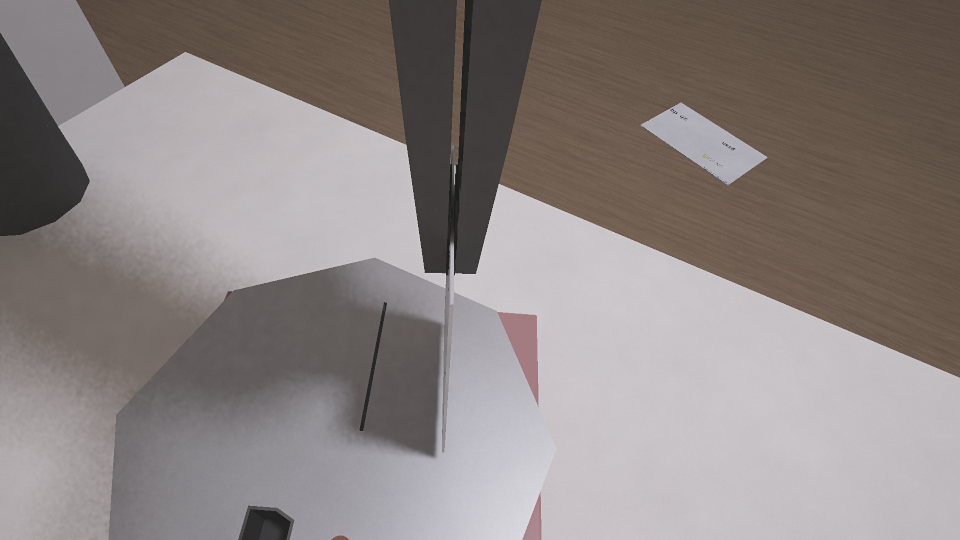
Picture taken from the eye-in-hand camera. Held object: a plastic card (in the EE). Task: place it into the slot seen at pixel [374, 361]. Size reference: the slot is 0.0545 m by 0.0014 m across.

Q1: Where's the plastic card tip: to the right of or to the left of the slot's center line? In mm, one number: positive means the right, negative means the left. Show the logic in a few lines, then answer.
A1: Tip at (444, 379), slot at (374, 361)
Gap along the axis ≈ 5.5 mm
Pushed straight in, it lands at (444, 385)
Its miss has a component of 66.9 px to the right
Scale that way ≈ 2.62 px/mm
Offset = 66.9 / 2.62 = 25.5 mm
=> 25.5
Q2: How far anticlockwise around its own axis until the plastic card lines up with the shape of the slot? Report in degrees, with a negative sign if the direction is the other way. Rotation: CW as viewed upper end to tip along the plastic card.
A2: -4
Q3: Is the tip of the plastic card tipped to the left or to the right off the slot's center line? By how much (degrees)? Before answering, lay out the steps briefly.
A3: Tip at (444, 379)
50 mm back along its center line: (448, 300)
If it were straight, that would be at (446, 308)
The difference has a component of 3.4 px to the right
At about 3.38 px/mm, that's 3.4 / 3.38 = 1.0 mm
Its upper end leans asin(1.0 / 50) = 1° that way, so its tip points to the left
=> 1° left
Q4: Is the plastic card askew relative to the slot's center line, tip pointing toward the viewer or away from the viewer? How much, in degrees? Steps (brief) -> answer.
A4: If it were straight, the plastic card would be seen about 24° from end-on
It's seen about 27° from end-on
Its upper end leans 27 - 24 = 3° away from the viewer, so its tip points toward the viewer
=> 3° toward
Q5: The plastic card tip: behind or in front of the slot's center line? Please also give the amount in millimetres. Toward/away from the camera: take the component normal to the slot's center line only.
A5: 14.0 mm in front
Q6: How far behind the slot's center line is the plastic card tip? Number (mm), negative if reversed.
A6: -14.0
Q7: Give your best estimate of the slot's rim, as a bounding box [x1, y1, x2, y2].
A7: [359, 303, 386, 428]
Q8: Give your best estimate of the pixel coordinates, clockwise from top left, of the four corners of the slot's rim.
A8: (383, 303), (386, 304), (363, 428), (359, 428)
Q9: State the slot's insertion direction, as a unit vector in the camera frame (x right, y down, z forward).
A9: [-0.05, 0.60, 0.80]
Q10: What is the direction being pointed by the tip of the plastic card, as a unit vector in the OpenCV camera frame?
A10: [-0.06, 0.64, 0.76]
